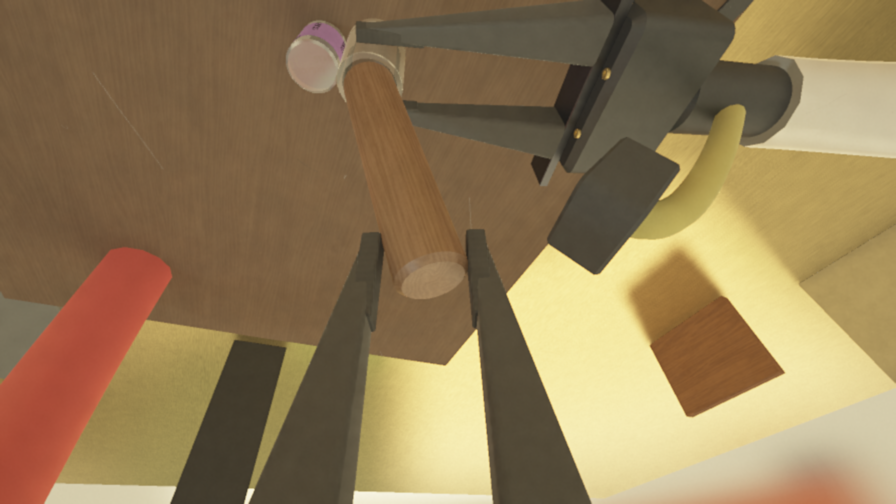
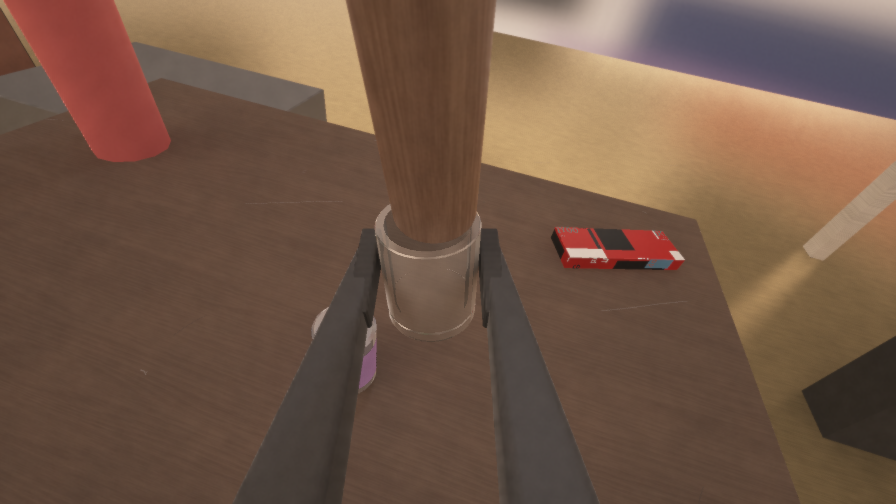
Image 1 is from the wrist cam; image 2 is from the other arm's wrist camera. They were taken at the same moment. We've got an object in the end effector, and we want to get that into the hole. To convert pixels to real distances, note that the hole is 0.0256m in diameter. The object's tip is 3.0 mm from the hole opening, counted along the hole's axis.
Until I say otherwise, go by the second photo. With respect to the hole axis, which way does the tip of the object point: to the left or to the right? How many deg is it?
Right, 1.3 deg
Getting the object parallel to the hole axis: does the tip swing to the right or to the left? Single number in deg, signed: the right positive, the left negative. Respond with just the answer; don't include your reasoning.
-1.3
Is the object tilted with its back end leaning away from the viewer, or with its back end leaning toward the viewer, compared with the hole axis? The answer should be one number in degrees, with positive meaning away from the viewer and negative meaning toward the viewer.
-15.3
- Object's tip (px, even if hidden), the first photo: x=368, y=85
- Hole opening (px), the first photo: x=369, y=86
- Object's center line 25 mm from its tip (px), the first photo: x=379, y=116
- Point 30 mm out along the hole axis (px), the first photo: x=363, y=122
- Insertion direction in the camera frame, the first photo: [-0.03, -0.79, 0.62]
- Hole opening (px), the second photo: x=428, y=221
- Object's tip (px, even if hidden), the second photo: x=434, y=212
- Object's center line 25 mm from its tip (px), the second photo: x=430, y=144
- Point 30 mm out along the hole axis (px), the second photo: x=423, y=119
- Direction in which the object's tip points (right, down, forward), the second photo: [0.01, 0.53, 0.85]
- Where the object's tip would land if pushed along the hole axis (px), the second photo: x=435, y=221
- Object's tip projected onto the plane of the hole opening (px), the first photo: x=369, y=81
